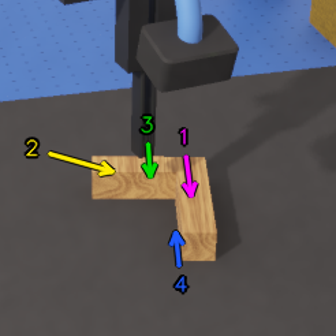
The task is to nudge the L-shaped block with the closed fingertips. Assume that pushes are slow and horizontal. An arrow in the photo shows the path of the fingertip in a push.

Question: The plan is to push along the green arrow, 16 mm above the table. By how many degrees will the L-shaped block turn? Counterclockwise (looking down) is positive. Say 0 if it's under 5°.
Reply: 11
